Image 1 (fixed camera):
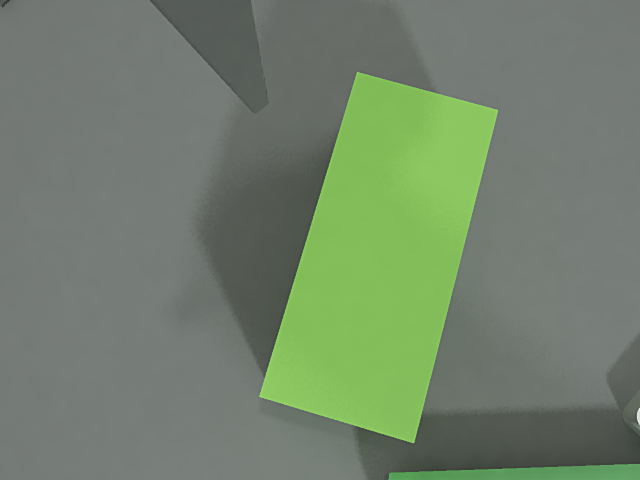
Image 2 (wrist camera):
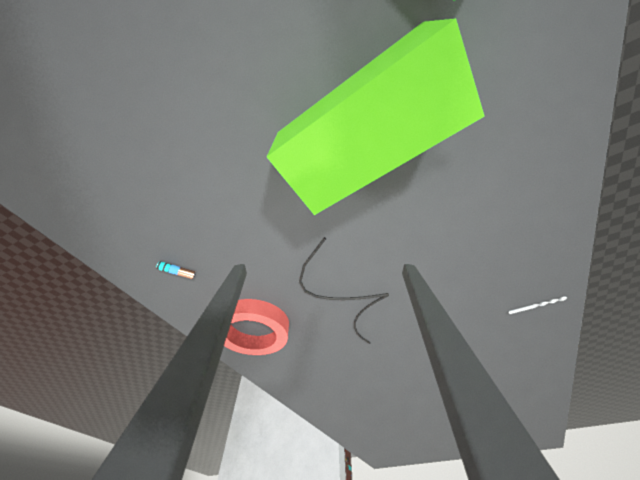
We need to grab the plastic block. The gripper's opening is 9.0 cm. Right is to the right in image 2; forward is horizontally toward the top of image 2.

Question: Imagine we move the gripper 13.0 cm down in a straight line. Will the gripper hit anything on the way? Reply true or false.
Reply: false
